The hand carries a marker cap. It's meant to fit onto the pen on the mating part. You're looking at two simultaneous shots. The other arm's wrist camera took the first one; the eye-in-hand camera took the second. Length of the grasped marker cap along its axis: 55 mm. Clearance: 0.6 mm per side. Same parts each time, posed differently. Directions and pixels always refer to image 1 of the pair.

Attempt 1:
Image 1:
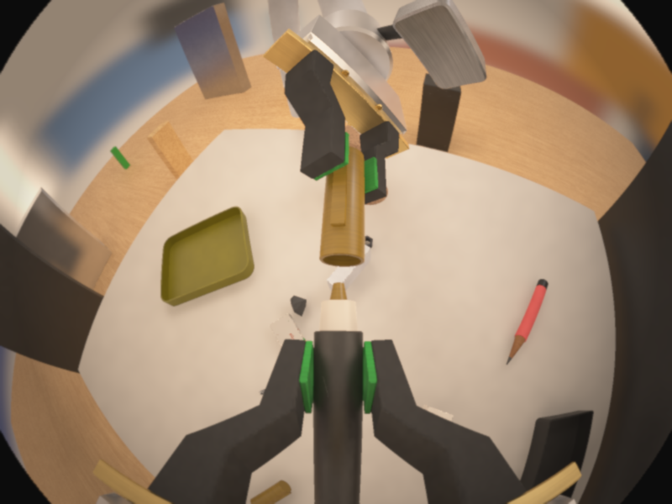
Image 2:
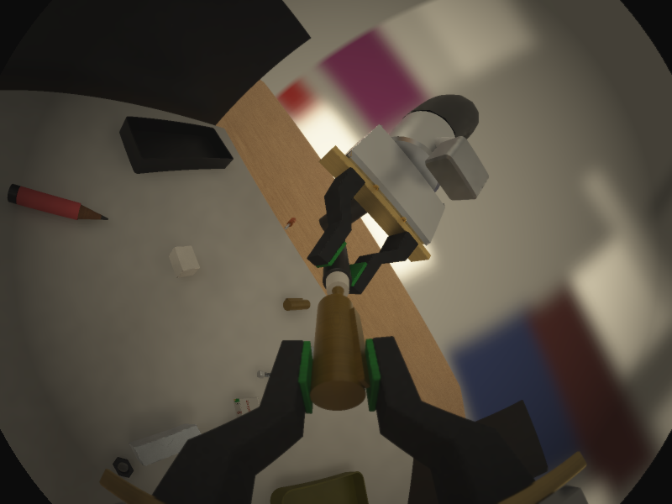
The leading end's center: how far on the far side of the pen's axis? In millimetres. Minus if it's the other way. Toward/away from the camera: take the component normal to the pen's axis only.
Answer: +1.3

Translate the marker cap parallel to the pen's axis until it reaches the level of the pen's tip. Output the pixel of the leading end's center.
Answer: (341, 284)

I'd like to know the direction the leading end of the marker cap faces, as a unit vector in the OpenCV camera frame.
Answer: [-0.05, 0.94, -0.33]

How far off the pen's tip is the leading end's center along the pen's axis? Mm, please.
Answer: 9.8 mm

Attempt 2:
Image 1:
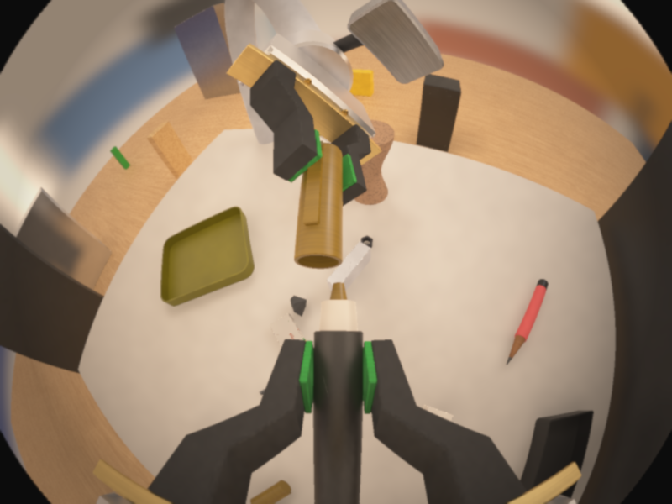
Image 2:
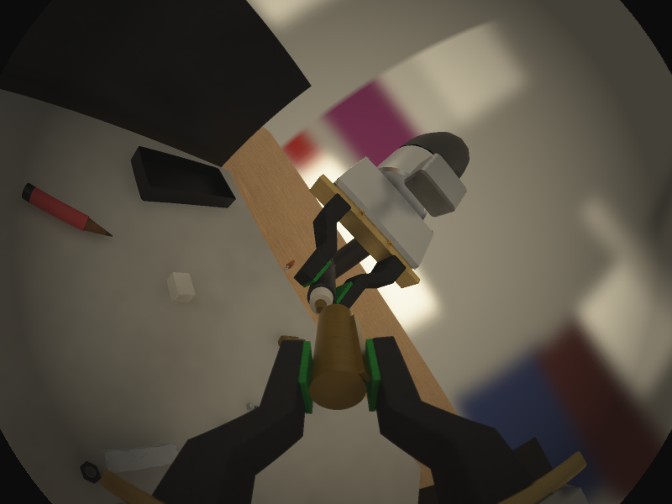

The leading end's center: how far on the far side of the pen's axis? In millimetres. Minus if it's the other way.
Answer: -4.3

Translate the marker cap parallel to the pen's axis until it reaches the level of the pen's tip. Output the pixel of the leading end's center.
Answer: (317, 280)

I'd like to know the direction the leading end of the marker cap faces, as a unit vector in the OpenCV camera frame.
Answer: [-0.01, 0.93, -0.36]

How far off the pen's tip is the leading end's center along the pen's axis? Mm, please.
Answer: 7.2 mm

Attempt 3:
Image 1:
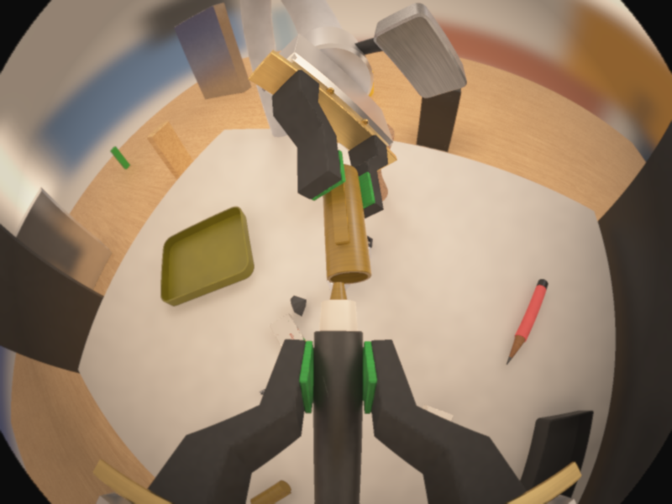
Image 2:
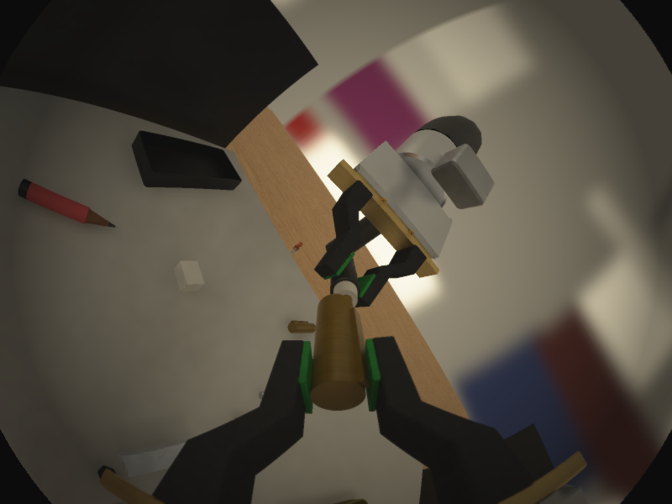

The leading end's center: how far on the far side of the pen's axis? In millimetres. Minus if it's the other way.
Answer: +4.0

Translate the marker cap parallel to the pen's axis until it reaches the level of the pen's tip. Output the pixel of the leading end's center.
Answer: (349, 285)

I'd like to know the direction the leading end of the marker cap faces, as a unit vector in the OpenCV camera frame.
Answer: [0.06, 0.92, -0.40]

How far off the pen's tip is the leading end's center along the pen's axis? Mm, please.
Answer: 3.2 mm

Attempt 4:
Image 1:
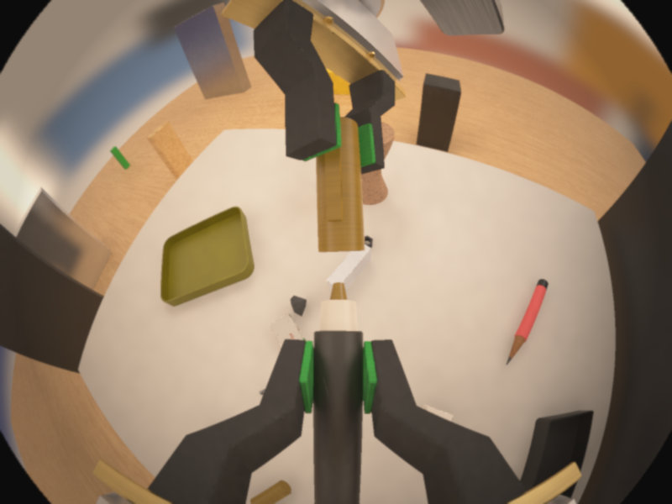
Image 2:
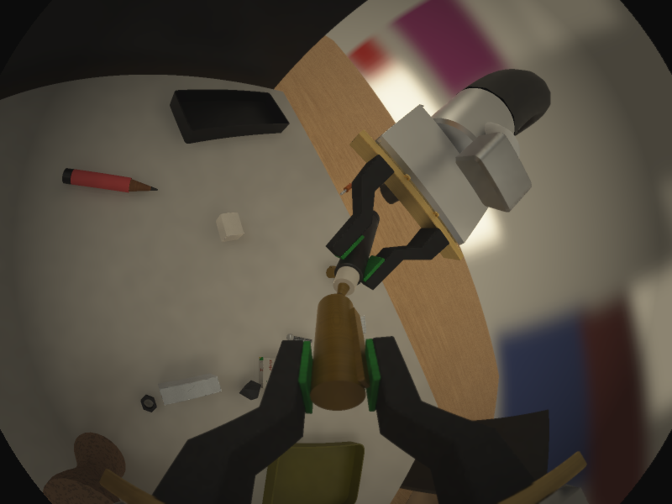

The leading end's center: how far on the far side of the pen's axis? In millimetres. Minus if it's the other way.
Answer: -2.1

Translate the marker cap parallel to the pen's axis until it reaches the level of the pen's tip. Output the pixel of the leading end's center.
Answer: (341, 282)

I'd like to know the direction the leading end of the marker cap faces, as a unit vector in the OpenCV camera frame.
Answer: [0.04, 1.00, 0.00]

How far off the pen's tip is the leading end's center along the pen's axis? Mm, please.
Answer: 12.7 mm

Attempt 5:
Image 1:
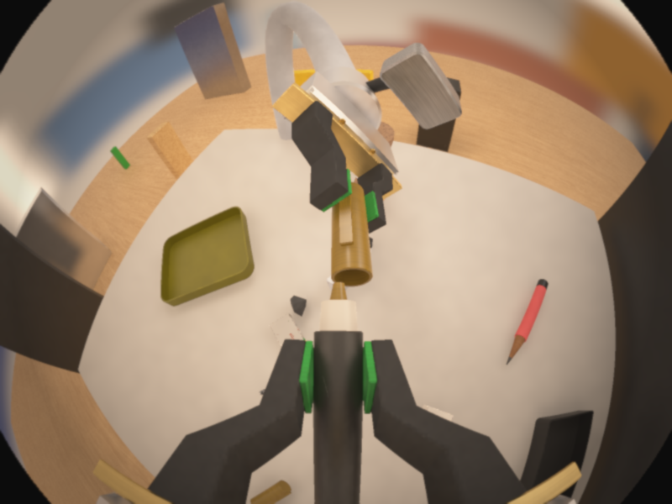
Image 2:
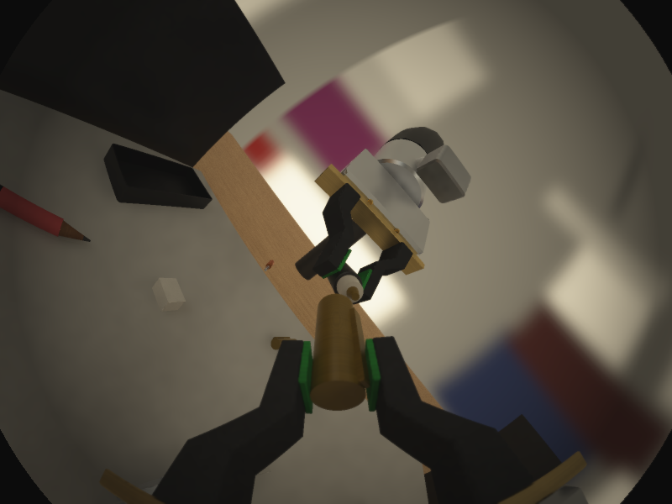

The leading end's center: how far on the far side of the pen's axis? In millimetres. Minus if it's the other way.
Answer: +11.4

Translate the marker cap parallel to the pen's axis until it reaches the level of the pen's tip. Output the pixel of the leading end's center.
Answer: (352, 289)

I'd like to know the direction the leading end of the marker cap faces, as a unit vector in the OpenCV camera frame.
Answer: [0.00, 0.83, -0.56]

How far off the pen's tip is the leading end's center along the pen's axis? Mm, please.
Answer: 5.2 mm
